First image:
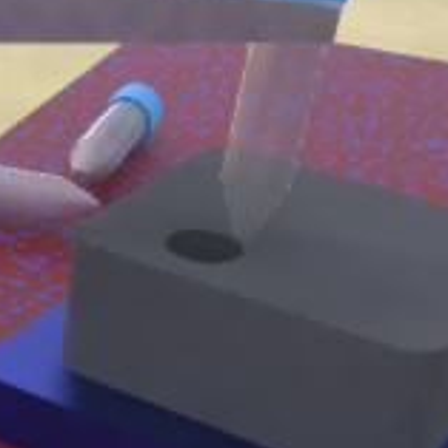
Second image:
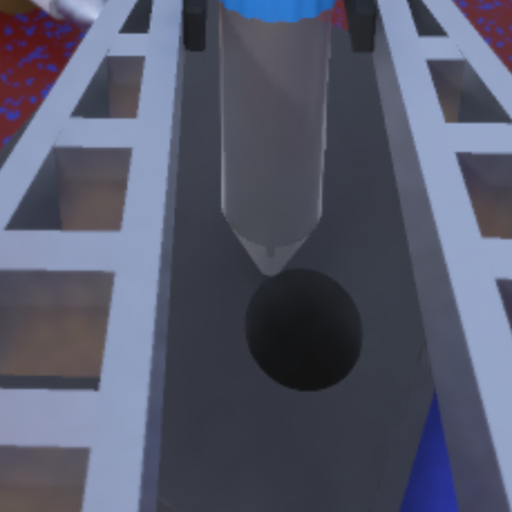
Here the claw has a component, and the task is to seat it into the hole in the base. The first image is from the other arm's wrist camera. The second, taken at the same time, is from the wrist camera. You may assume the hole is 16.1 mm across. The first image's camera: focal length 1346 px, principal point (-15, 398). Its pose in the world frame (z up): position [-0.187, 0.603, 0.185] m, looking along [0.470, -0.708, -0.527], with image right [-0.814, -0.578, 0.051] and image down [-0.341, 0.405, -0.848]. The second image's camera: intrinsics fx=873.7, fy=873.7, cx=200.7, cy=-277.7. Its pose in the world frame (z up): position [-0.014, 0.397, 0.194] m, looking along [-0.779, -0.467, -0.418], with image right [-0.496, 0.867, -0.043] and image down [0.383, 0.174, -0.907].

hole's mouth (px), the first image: (203, 246)
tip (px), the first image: (242, 236)
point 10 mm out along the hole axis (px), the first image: (210, 201)
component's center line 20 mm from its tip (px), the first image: (263, 147)
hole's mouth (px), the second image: (303, 326)
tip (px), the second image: (270, 264)
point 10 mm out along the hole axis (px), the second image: (303, 279)
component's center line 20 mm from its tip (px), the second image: (272, 161)
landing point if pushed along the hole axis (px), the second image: (270, 269)
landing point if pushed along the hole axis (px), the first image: (241, 241)
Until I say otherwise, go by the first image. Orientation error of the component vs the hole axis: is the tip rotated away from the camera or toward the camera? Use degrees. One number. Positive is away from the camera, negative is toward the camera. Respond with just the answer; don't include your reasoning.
1
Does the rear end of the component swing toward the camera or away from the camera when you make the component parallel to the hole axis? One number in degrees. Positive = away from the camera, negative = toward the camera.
1
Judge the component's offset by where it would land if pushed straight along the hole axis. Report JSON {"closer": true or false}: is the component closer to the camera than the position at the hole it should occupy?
{"closer": false}
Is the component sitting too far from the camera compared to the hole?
Yes
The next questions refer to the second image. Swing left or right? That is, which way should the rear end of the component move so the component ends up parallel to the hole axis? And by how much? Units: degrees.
1° left
